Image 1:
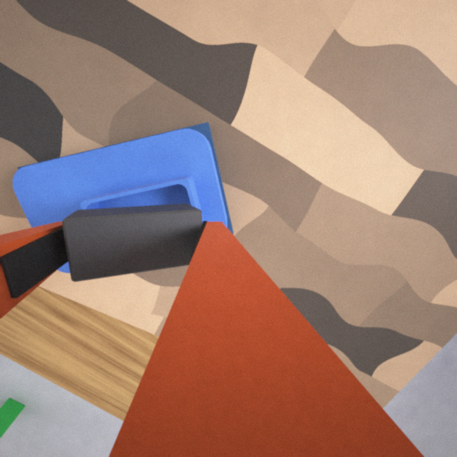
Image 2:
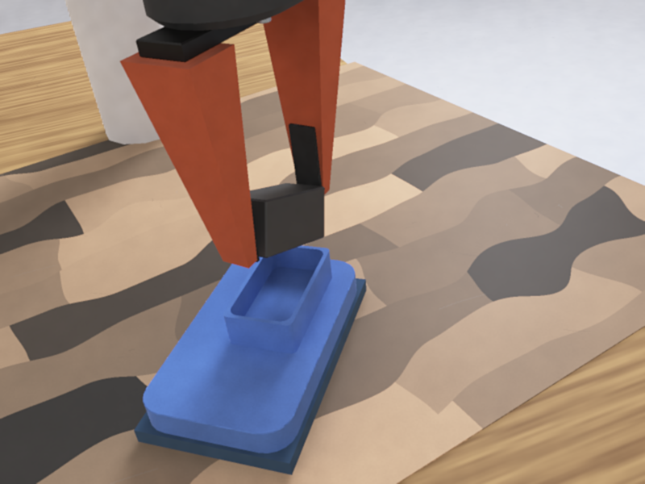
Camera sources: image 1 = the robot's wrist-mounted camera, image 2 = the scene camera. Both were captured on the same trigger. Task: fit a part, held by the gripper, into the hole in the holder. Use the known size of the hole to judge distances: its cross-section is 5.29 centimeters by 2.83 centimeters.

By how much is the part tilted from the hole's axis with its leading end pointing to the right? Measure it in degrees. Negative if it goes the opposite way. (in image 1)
-21
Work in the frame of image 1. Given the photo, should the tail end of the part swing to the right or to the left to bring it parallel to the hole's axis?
Left
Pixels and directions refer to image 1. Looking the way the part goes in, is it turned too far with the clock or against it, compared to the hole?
With it
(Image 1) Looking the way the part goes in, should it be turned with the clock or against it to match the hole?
Against it
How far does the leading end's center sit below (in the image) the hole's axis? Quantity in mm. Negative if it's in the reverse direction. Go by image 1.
-0.4
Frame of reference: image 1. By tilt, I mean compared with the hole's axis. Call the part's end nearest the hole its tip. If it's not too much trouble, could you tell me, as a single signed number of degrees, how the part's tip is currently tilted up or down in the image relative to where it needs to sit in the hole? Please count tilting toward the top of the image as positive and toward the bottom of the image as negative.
-6°
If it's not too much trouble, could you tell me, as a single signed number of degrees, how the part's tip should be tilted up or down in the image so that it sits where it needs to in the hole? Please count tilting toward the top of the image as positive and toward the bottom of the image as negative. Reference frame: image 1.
+6°
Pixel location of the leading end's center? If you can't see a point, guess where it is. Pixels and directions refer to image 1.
(138, 230)
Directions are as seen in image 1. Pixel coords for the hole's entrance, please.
(142, 220)
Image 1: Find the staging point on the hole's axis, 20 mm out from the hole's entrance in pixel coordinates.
(127, 233)
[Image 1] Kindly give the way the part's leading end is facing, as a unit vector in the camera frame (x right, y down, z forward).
[-0.37, -0.19, 0.91]
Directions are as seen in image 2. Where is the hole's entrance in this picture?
(279, 280)
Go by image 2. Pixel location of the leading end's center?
(277, 244)
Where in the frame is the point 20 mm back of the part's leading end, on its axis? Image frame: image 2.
(277, 200)
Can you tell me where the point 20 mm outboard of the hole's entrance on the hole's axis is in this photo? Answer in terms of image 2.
(272, 244)
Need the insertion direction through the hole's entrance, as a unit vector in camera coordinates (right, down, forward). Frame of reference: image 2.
[0.10, 0.82, 0.57]
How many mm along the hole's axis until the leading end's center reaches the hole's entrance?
17.6 mm
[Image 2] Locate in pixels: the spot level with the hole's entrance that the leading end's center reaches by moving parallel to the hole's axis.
(282, 275)
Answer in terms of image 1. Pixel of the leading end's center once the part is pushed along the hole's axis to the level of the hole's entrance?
(149, 219)
